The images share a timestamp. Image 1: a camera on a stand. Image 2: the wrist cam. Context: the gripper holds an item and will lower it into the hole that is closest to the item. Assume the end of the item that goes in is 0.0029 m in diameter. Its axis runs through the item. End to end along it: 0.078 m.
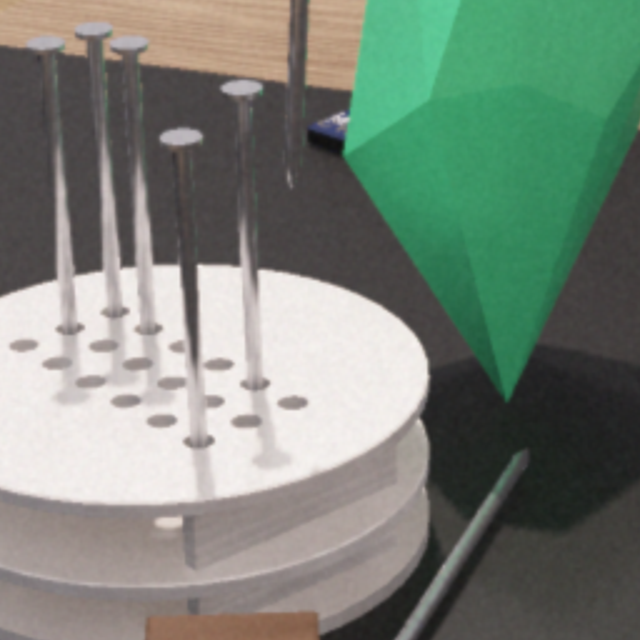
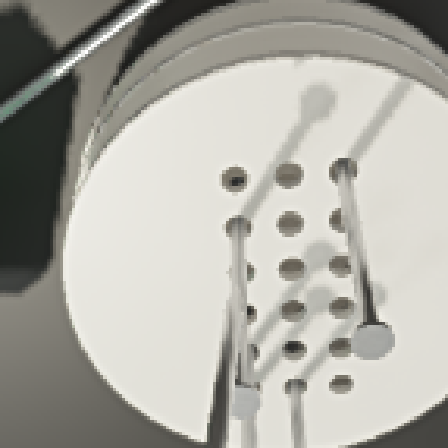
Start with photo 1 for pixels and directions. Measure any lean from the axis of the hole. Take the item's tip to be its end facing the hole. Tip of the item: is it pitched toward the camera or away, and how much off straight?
Toward, 2°
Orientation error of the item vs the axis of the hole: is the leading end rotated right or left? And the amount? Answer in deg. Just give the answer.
4° left
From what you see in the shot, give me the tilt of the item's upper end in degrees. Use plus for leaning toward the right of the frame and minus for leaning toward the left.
4°
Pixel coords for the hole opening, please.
(292, 402)
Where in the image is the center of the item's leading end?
(291, 188)
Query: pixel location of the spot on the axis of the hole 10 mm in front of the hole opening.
(290, 347)
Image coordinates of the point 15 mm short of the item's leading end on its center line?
(295, 95)
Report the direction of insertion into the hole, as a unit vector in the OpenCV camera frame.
[0.04, 0.84, 0.55]
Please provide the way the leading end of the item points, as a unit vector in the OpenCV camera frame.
[-0.04, 0.86, 0.51]
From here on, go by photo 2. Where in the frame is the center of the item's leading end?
(237, 287)
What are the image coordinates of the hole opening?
(234, 180)
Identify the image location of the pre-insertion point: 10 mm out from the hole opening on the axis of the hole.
(235, 207)
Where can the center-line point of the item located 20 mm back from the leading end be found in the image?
(226, 366)
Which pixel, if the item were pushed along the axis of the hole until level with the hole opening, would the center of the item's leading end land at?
(236, 168)
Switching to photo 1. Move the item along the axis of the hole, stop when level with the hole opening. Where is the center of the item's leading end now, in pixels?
(299, 408)
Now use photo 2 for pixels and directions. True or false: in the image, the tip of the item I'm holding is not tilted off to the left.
True
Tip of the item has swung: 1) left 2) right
2
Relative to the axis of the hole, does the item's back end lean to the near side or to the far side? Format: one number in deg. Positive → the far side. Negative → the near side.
-1
